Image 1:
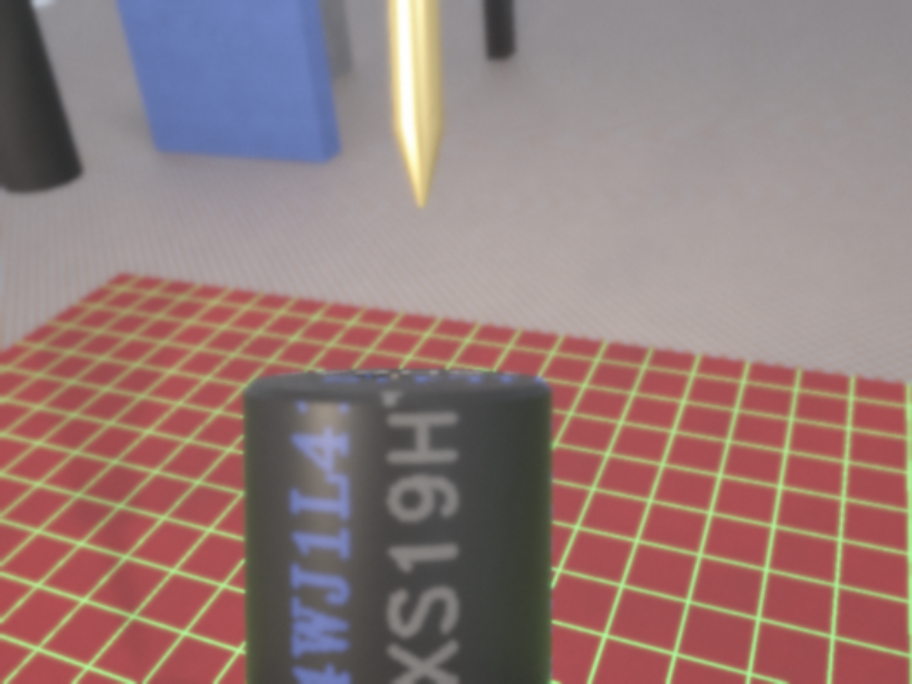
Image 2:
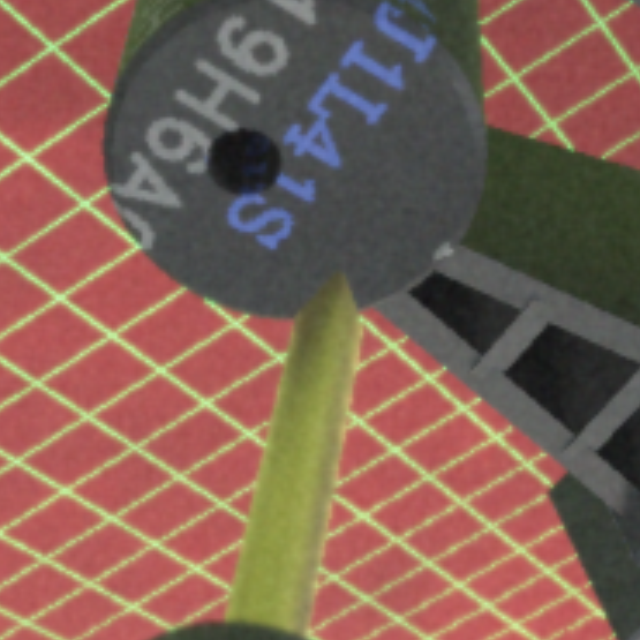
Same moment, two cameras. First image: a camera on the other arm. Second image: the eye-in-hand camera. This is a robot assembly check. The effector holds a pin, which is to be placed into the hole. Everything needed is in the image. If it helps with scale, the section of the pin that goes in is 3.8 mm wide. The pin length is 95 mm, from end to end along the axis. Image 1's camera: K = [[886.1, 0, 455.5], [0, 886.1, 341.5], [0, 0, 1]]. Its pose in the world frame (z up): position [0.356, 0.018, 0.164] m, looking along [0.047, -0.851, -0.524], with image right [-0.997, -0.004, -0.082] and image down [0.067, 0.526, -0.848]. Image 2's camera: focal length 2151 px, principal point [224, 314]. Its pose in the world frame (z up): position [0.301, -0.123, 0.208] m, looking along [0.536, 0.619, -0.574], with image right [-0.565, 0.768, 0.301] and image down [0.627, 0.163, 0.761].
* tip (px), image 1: [422, 206]
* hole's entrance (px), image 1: [382, 375]
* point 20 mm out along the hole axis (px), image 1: [381, 127]
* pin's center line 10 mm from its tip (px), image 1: [416, 73]
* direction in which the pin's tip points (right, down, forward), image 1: [0.04, 1.00, -0.02]
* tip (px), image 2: [339, 275]
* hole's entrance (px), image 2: [244, 162]
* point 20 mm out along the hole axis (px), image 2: [219, 339]
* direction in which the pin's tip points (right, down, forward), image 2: [0.15, -0.53, 0.83]
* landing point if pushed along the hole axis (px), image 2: [345, 164]
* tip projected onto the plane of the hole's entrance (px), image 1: [422, 381]

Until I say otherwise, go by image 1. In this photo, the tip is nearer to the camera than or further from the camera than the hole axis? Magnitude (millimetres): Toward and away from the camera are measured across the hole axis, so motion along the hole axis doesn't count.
nearer, 5 mm

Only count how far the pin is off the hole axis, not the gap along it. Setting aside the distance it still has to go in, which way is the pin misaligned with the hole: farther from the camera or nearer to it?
Nearer

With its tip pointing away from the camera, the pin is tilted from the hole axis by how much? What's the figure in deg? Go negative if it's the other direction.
-4

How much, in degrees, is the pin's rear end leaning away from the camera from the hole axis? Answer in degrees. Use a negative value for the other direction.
4
